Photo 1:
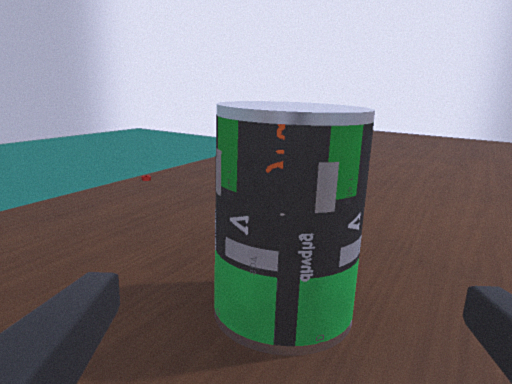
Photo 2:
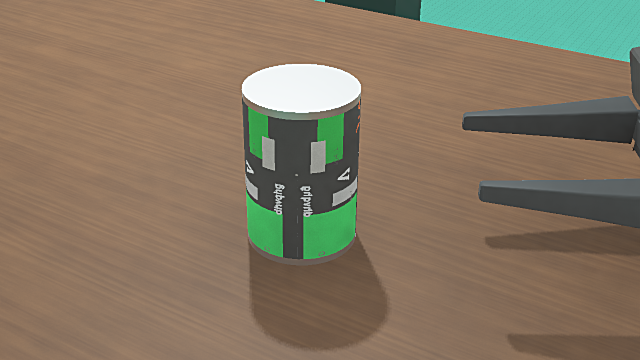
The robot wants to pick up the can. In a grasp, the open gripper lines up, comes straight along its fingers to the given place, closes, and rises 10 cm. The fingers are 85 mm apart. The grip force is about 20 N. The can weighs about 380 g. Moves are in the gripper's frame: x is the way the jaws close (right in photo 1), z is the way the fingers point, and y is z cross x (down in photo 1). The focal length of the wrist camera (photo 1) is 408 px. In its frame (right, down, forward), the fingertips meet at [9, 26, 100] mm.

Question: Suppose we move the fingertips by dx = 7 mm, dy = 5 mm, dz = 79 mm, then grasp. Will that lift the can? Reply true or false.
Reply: false
